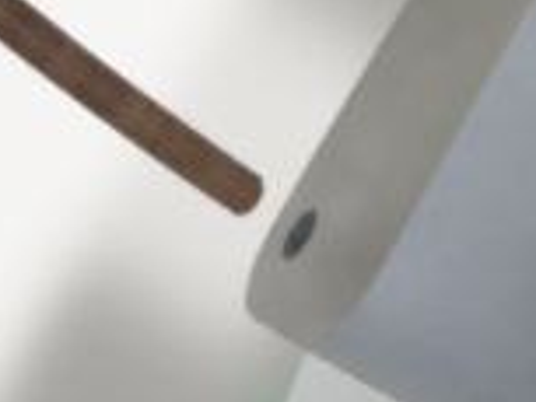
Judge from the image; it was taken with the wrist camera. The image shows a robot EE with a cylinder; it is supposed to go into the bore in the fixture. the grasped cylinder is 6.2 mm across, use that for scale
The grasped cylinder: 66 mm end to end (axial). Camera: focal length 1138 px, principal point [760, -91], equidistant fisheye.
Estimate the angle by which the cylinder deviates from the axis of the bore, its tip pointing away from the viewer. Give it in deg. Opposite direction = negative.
0
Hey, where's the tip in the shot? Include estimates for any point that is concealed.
[255, 200]
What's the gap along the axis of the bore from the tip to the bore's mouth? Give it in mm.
7.5 mm
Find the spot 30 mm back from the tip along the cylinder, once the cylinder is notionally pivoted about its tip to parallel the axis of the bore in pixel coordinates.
[64, 62]
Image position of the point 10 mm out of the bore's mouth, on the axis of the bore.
[237, 193]
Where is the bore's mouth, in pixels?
[299, 234]
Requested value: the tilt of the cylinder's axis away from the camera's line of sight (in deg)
74°
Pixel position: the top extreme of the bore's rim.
[315, 209]
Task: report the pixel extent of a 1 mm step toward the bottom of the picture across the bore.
7.5
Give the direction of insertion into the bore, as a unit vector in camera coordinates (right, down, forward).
[0.64, 0.62, 0.46]
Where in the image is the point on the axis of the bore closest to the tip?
[253, 204]
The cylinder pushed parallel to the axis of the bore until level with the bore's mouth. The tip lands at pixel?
[301, 231]
